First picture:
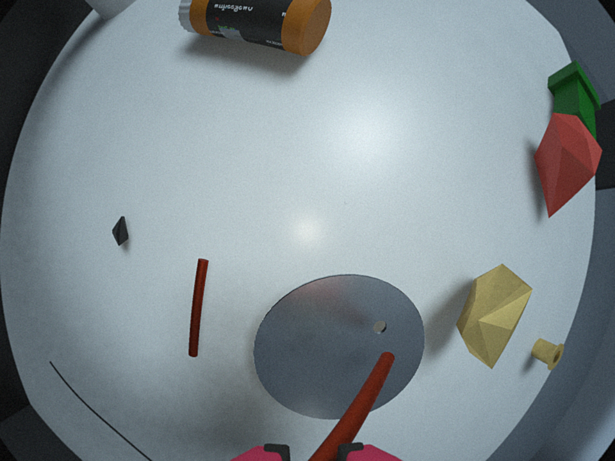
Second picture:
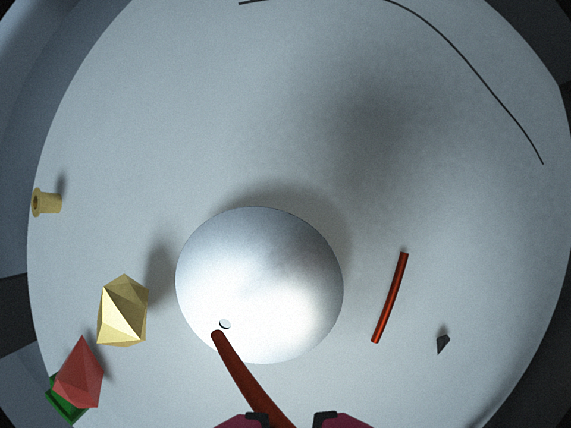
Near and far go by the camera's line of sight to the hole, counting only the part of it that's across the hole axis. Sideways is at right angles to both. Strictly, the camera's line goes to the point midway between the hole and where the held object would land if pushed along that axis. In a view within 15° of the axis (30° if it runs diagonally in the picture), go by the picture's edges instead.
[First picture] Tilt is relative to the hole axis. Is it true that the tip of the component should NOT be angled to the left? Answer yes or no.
no
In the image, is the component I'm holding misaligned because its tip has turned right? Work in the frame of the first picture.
Yes
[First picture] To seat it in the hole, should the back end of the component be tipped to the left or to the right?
right
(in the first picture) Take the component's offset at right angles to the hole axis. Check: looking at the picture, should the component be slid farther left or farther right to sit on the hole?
Farther right
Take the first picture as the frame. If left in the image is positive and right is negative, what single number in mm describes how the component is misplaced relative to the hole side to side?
+5.3 mm
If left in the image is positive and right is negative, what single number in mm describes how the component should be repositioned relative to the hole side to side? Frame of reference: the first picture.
-5.3 mm
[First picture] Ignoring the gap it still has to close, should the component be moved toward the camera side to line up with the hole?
Yes
